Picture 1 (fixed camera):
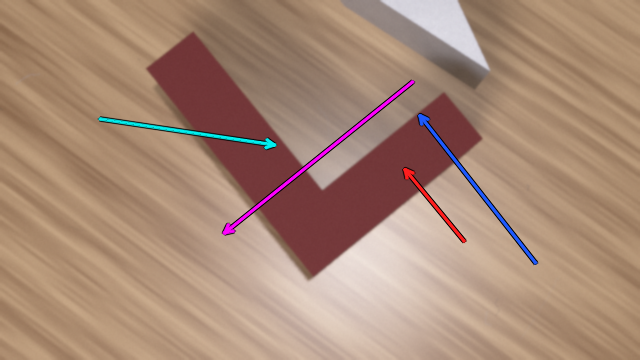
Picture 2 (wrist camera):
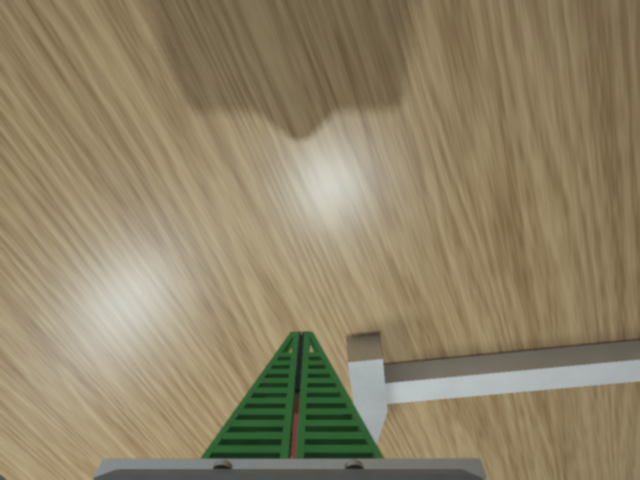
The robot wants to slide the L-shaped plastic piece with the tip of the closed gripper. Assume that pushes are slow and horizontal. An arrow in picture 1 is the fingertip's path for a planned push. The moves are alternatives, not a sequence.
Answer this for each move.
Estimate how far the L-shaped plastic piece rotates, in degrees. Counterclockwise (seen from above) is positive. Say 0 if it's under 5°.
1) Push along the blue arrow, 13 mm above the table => 20
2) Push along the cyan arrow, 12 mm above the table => -30
